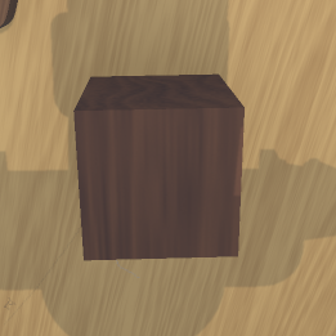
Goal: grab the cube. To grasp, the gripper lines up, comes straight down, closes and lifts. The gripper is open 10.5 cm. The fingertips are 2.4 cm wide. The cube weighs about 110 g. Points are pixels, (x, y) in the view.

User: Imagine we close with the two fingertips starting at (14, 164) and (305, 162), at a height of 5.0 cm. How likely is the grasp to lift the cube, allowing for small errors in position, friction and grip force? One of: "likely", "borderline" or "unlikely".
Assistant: likely
